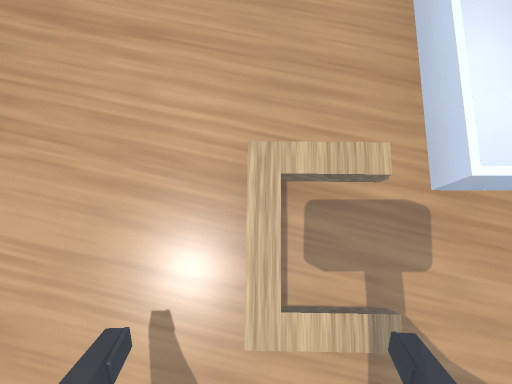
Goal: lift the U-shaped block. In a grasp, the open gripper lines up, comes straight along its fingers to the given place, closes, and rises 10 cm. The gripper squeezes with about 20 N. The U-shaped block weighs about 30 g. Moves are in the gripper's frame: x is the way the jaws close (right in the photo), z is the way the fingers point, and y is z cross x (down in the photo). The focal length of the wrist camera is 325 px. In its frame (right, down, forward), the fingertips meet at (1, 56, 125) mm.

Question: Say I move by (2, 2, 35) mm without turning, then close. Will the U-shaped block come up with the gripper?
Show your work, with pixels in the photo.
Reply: Open fingertips: (164, 285) and (366, 288)
Their height above the table: -2 mm
Way in: a finger hits the U-shaped block at (386, 332).
Answer: No

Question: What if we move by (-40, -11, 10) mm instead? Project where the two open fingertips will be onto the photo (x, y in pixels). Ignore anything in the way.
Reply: (40, 294) and (283, 298)

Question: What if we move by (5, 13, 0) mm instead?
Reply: (146, 362) and (395, 366)
